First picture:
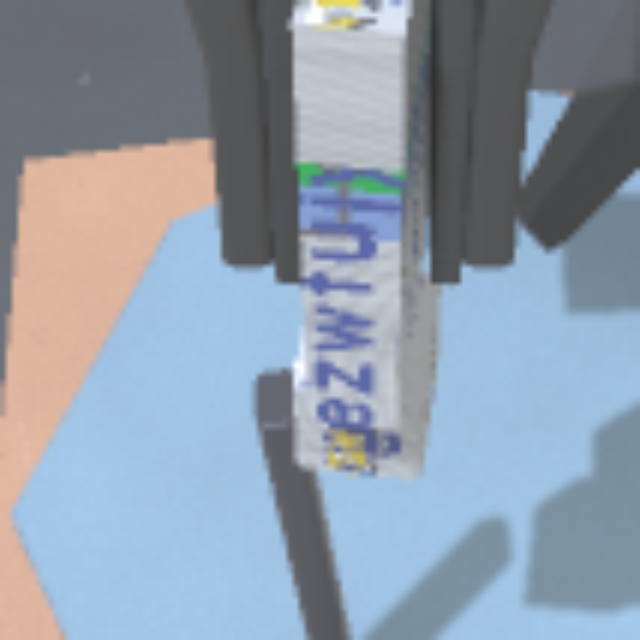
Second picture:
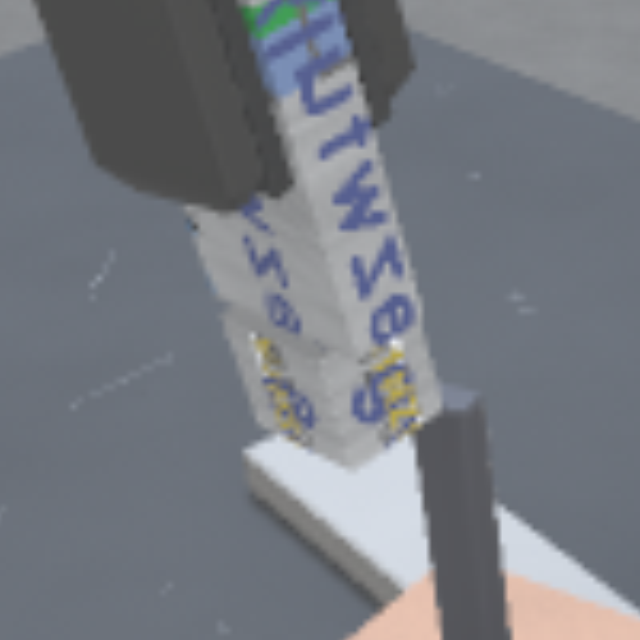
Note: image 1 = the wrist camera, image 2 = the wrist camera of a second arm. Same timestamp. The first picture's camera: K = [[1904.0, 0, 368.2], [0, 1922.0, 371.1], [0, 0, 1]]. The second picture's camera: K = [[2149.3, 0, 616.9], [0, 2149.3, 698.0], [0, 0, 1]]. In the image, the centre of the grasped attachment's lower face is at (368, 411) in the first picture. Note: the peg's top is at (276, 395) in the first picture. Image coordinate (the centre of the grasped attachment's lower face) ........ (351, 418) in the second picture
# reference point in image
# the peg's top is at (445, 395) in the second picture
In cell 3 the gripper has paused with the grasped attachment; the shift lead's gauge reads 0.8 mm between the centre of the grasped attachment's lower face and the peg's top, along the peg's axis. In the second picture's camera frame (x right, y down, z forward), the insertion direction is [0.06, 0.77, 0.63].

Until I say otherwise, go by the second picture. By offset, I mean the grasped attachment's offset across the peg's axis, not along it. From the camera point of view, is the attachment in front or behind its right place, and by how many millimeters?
In front, 2.7 mm

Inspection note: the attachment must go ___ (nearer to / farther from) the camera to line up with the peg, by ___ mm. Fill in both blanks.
Farther from, 2.7 mm

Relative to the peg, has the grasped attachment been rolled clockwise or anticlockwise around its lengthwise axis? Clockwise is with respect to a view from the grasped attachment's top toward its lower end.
clockwise

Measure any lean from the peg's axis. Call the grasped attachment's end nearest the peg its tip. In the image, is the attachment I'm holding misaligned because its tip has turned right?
Yes

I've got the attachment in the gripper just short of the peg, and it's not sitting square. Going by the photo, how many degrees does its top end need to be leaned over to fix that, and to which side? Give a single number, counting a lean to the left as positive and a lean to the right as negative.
-7°

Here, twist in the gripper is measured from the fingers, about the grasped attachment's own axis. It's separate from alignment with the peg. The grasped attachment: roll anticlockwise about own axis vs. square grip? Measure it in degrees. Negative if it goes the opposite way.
-8
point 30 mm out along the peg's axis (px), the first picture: (206, 73)
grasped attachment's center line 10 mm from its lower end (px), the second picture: (312, 295)
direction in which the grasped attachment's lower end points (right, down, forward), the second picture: [0.17, 0.73, 0.66]
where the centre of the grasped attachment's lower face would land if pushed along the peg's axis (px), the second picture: (352, 427)
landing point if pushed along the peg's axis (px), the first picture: (370, 419)
